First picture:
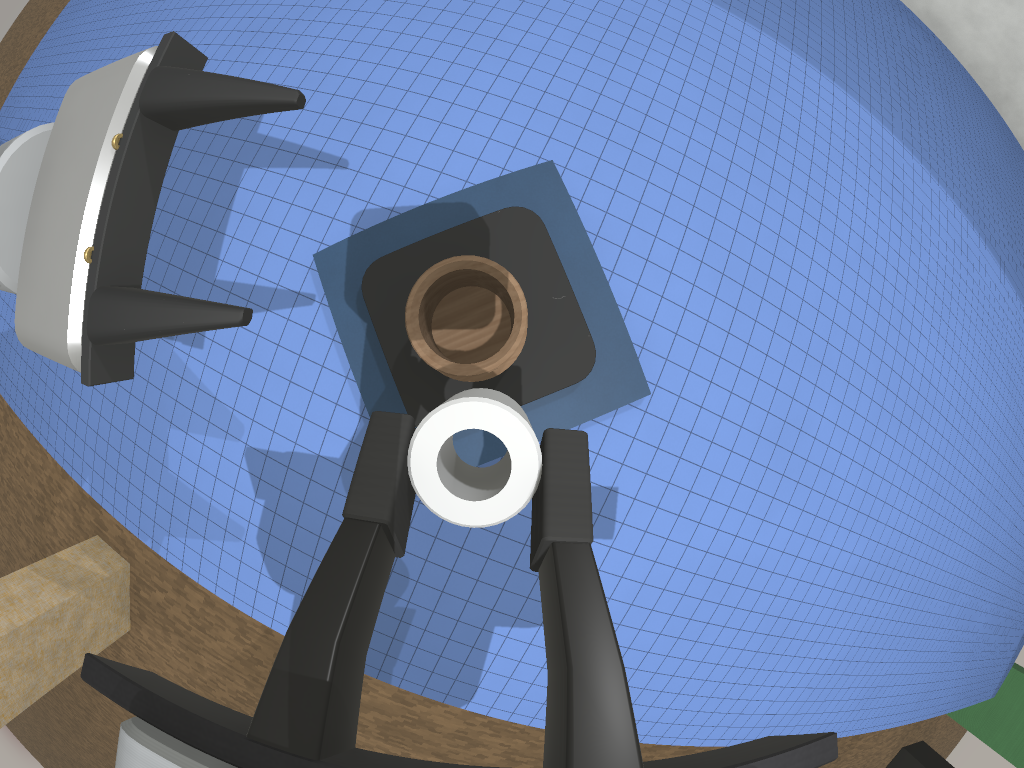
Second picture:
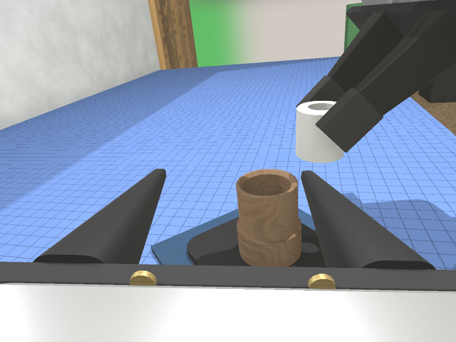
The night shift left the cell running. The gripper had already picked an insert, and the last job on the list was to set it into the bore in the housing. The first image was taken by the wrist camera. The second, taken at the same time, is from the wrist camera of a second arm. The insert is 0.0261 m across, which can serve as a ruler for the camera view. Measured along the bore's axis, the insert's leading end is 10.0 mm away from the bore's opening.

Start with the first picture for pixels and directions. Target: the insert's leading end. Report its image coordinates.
(480, 439)
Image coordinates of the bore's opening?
(465, 314)
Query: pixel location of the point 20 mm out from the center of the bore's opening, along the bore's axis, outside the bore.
(459, 303)
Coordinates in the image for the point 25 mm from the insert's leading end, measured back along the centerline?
(474, 463)
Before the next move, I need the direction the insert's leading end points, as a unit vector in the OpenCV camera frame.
[-0.02, -0.05, 1.00]
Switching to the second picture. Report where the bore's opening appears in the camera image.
(266, 181)
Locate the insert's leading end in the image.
(319, 153)
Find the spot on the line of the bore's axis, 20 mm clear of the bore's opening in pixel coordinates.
(264, 148)
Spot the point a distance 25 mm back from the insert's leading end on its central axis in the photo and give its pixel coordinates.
(321, 109)
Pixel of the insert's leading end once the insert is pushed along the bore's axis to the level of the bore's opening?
(318, 169)
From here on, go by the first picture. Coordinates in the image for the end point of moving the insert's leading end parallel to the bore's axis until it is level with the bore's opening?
(482, 434)
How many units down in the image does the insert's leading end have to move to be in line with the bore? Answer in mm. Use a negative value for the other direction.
-32.7
